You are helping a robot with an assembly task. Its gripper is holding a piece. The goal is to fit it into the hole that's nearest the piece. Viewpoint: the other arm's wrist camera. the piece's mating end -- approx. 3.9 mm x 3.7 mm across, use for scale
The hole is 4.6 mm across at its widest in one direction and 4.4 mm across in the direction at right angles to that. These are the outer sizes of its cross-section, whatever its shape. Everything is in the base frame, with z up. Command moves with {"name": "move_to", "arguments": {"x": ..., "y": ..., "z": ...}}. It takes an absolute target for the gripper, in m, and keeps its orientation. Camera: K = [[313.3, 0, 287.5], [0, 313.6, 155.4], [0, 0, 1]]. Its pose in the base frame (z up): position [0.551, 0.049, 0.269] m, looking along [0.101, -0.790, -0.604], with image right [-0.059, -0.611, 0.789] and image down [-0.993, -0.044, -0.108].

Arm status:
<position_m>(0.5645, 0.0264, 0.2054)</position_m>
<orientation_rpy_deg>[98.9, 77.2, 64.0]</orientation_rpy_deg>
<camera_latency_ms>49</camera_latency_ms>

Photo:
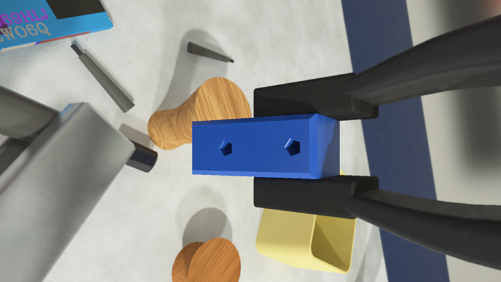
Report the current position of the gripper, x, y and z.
(0.5645, 0.0264, 0.2054)

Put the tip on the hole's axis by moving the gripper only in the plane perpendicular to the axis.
{"name": "move_to", "arguments": {"x": 0.5679, "y": 0.0264, "z": 0.2067}}
